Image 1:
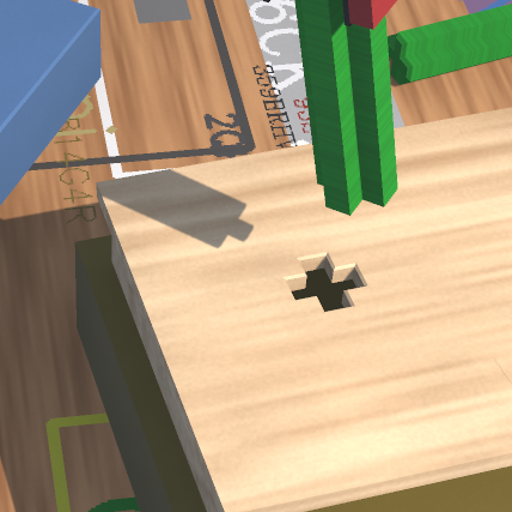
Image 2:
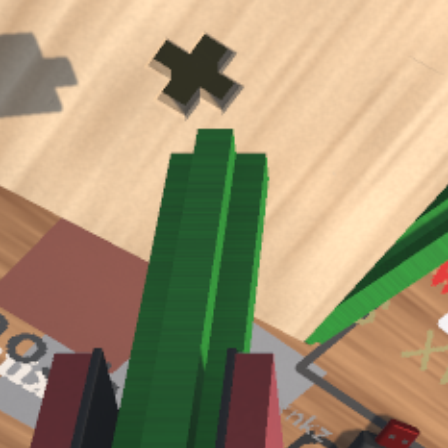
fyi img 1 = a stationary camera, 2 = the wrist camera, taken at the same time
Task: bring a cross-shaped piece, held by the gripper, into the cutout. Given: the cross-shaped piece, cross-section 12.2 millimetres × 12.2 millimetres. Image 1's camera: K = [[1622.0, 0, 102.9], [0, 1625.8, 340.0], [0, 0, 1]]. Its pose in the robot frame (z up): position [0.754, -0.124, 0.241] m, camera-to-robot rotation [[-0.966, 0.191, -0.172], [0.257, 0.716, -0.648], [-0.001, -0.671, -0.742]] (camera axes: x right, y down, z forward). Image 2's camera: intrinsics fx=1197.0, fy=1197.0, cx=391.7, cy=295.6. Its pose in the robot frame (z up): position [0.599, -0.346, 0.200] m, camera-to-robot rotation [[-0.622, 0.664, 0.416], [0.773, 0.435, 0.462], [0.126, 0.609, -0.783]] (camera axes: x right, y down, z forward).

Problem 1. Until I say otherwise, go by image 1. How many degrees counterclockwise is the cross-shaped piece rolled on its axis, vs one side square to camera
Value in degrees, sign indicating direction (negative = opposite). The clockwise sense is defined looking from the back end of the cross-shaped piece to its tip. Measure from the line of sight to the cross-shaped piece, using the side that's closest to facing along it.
-34
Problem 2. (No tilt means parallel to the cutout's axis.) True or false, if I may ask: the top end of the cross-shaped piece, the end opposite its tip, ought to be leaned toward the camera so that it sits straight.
False
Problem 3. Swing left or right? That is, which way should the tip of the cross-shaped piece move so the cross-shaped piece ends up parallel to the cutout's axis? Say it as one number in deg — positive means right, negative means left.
-10
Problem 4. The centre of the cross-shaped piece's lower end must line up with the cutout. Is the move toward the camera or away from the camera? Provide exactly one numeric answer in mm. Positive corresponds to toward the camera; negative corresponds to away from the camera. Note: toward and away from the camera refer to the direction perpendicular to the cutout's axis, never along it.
-1.7
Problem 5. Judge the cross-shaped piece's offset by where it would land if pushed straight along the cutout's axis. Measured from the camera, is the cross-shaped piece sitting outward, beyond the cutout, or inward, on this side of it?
Inward
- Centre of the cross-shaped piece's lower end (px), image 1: (357, 189)
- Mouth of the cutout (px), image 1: (325, 281)
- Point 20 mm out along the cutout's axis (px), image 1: (337, 195)
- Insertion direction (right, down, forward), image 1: [0.00, 0.67, 0.74]
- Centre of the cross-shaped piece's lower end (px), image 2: (221, 161)
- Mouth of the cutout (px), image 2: (194, 77)
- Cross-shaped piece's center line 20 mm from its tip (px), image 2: (204, 271)
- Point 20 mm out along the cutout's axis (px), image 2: (193, 148)
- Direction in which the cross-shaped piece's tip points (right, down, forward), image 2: [0.00, -0.72, 0.69]
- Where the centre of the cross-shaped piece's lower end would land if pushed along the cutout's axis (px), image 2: (218, 77)
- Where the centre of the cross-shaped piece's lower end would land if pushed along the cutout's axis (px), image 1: (341, 291)
